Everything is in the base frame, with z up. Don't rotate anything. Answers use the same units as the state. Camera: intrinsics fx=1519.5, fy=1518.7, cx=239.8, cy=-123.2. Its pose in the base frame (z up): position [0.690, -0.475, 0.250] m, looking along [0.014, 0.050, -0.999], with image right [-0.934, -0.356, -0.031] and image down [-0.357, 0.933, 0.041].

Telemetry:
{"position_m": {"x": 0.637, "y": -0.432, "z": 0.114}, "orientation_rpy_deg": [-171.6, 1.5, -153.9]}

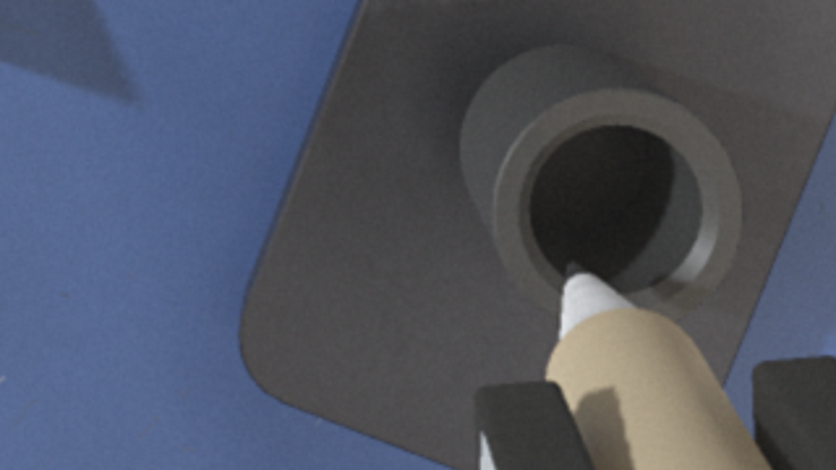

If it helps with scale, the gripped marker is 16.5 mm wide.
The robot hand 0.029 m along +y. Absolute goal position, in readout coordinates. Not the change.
{"x": 0.637, "y": -0.403, "z": 0.114}
